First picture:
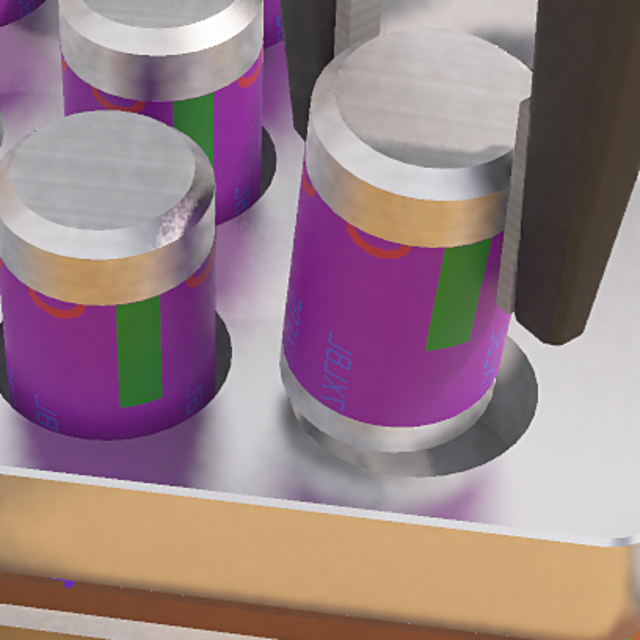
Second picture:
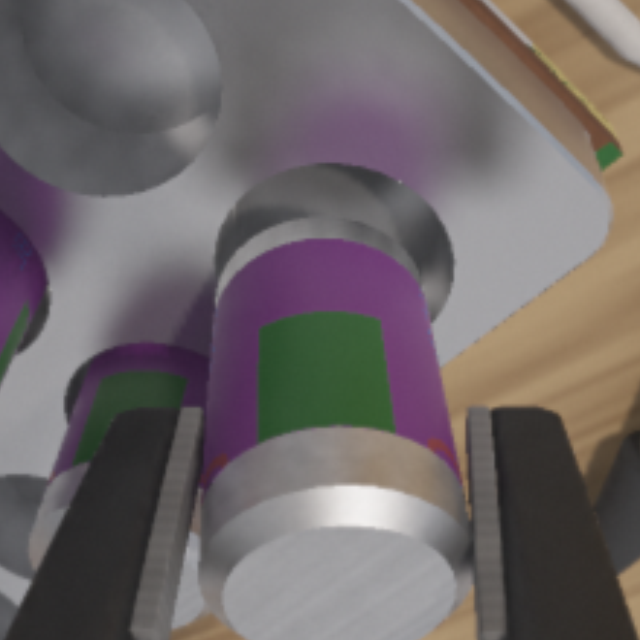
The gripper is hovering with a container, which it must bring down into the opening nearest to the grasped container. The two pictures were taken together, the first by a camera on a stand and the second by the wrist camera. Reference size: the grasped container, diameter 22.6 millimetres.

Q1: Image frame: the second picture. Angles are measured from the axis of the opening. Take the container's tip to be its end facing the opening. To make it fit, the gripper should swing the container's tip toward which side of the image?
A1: Right
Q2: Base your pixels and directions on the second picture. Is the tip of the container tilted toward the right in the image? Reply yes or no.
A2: no
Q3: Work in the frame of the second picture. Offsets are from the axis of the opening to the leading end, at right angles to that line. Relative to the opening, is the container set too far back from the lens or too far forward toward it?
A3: Too far back from the lens, 2.8 mm.
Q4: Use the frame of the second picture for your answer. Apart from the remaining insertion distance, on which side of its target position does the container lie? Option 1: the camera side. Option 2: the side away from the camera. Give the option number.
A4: 2
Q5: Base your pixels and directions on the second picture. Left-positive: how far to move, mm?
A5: -1.2 mm
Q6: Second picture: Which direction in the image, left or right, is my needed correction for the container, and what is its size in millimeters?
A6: Right, 1.2 mm
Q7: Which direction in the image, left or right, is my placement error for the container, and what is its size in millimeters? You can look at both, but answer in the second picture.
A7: Left, 1.2 mm
